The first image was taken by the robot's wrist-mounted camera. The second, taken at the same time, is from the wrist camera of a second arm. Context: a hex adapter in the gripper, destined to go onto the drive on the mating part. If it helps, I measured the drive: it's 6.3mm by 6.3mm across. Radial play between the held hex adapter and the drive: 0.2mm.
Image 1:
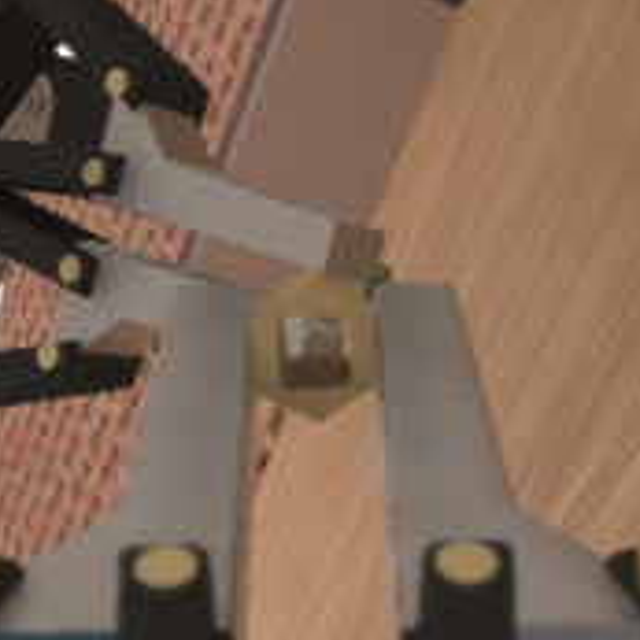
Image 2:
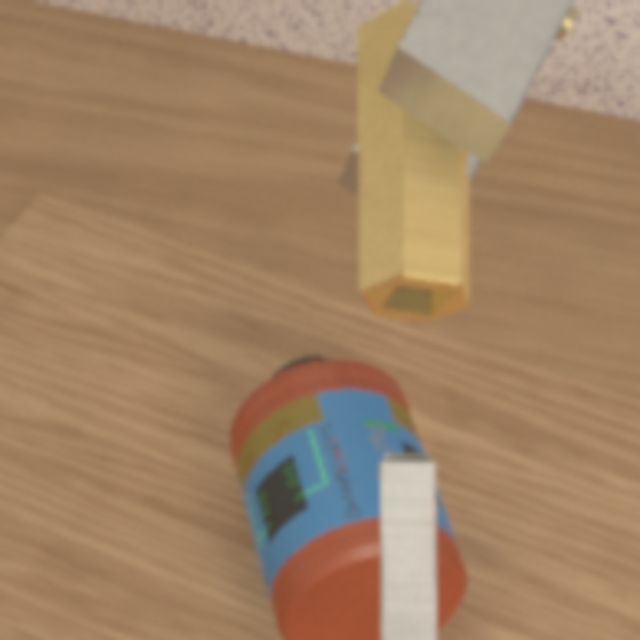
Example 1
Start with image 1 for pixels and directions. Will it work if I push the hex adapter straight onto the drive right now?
Not yet. Swing the hex adapter's back end 5.3° left, pivoting on its leading end. Roll it 18.1° clockwise, as seen from its back end. Move the hex adapter 1.1 mm left and 1.5 mm up in the image. Then push it straight on.
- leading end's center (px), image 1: [314, 326]
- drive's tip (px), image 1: [318, 307]
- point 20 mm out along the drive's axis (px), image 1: [303, 314]
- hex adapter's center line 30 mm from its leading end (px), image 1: [314, 351]
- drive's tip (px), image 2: [407, 455]
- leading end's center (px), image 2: [415, 300]
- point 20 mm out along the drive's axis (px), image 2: [405, 279]
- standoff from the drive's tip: 18.1 mm
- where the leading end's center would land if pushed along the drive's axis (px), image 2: [417, 458]
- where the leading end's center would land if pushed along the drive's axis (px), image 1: [327, 319]
